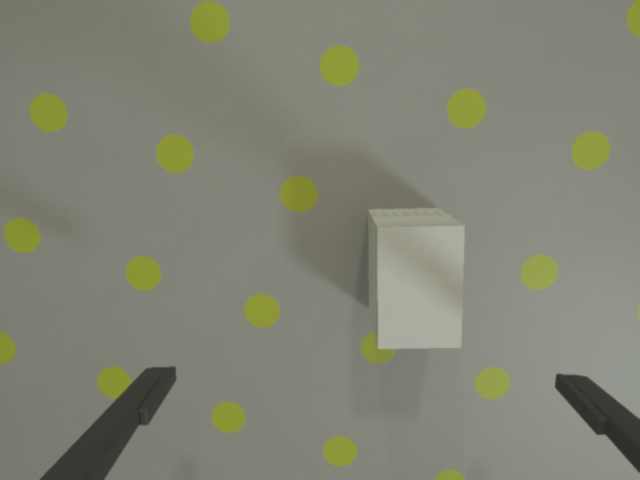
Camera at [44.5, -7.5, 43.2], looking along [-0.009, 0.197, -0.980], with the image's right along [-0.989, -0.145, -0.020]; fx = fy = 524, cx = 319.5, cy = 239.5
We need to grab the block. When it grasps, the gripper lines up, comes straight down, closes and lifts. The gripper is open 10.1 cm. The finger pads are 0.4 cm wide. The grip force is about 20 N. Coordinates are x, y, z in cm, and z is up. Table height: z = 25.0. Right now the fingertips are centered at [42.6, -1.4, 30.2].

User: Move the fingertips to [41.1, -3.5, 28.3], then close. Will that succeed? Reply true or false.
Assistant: true
